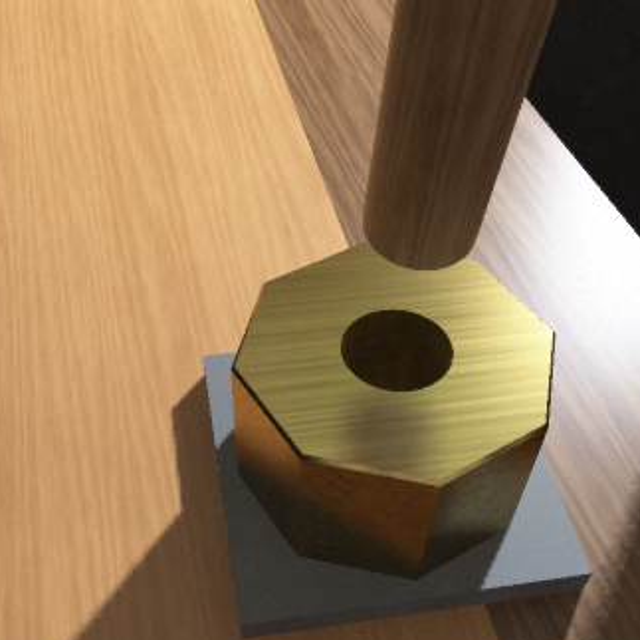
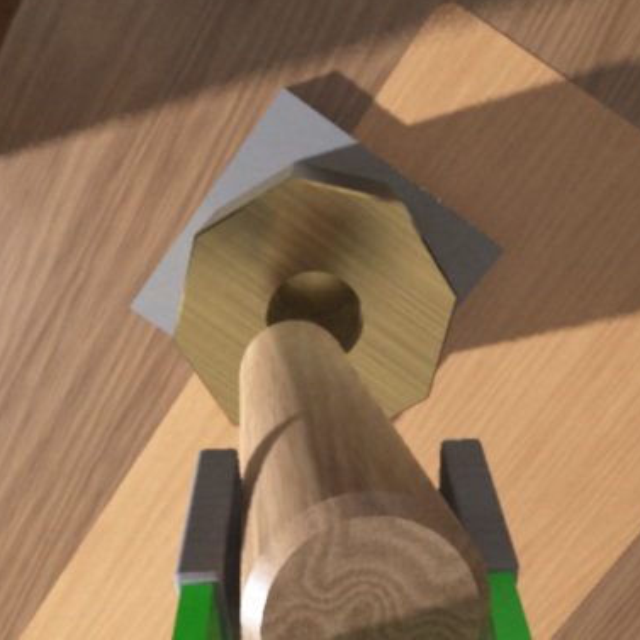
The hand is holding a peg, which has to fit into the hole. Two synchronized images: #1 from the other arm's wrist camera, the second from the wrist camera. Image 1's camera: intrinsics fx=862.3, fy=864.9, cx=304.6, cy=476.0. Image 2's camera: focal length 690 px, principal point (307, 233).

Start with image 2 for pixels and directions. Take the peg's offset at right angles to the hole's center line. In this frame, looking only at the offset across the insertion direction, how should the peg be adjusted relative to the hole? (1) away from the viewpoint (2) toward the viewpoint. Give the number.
2

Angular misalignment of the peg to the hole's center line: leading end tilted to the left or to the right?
left

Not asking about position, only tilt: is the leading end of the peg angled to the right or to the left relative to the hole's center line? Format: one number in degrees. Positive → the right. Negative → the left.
-6

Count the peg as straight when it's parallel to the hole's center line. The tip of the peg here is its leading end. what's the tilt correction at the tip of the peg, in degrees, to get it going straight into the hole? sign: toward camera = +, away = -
+9°

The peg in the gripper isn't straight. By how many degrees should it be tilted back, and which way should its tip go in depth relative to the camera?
9°, tip toward the camera
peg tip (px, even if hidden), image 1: (418, 229)
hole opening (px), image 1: (396, 349)
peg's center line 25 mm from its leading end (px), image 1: (437, 152)
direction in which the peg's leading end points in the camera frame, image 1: [-0.05, 0.43, 0.90]
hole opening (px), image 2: (315, 319)
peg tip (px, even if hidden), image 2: (293, 371)
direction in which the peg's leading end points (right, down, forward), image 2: [-0.10, -0.05, 0.99]
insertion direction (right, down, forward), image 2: [0.01, -0.20, 0.98]
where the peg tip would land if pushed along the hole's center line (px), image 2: (297, 327)
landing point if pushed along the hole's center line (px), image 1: (402, 333)
